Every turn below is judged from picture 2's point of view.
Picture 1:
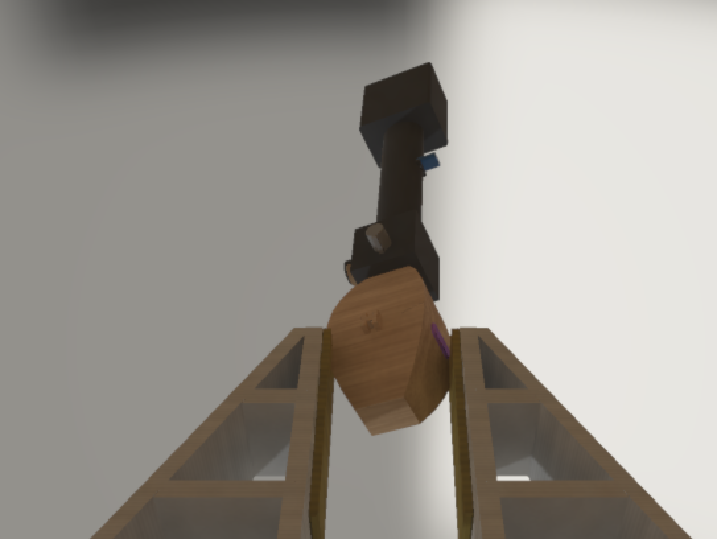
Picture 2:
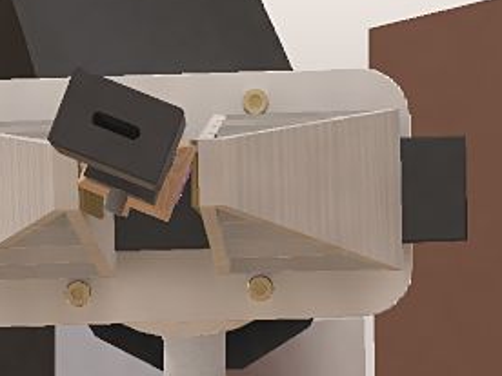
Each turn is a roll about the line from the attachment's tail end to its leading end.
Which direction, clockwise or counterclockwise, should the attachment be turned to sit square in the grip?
Counterclockwise

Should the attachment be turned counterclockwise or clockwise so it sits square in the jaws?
Counterclockwise
